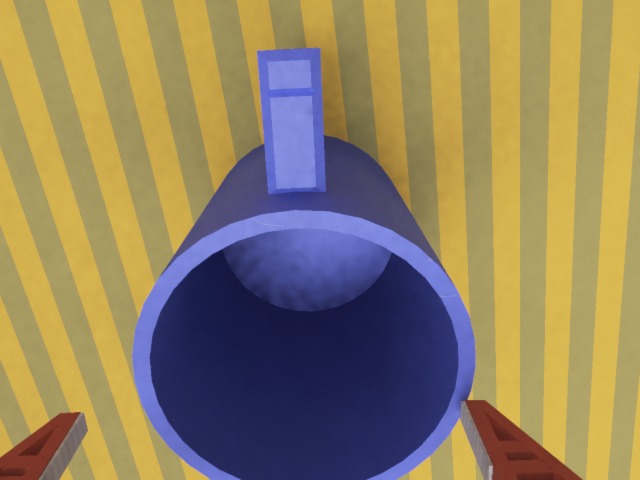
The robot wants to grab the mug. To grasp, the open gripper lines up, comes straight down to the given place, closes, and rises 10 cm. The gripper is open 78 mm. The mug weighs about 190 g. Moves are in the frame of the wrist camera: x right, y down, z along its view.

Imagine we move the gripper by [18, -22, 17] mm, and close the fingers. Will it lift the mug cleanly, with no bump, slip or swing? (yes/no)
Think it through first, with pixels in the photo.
Open fingertips: [191, 307] and [515, 297]
Their height above the table: 69 mm
Way in: a finger hits the mug at [152, 346].
Answer: no

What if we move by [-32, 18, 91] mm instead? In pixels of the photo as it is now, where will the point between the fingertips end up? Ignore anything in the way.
[211, 381]

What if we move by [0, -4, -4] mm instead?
[272, 403]

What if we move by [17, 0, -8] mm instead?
[358, 430]

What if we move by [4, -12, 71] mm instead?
[303, 312]

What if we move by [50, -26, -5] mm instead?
[522, 291]

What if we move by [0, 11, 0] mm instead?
[273, 470]
